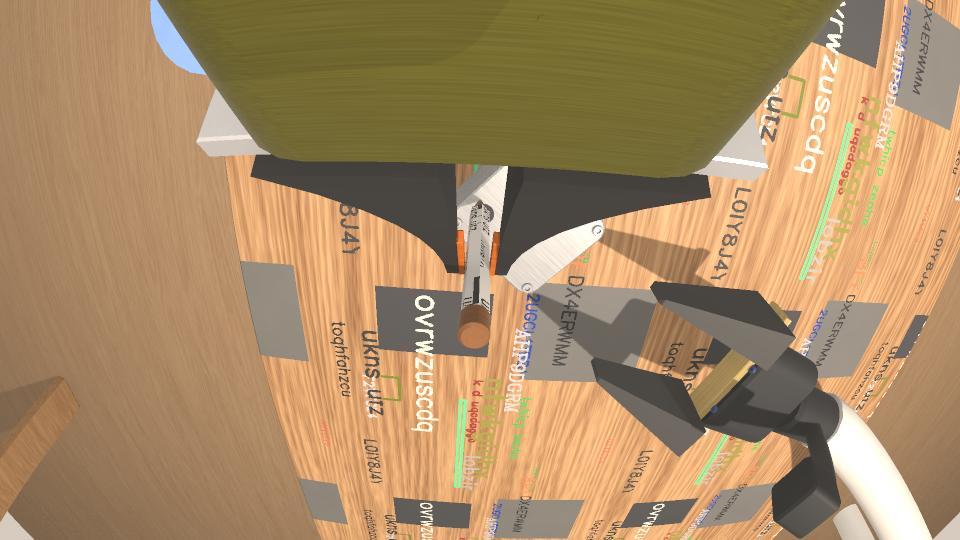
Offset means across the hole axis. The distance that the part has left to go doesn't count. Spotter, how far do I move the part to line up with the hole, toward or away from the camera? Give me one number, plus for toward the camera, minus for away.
-8 mm
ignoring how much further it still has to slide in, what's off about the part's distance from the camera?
it's too close
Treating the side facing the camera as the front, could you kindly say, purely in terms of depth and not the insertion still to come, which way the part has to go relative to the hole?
Toward the back
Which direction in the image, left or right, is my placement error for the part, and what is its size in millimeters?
Left, 2 mm
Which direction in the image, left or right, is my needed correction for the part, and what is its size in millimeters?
Right, 2 mm
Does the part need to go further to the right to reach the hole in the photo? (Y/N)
Y
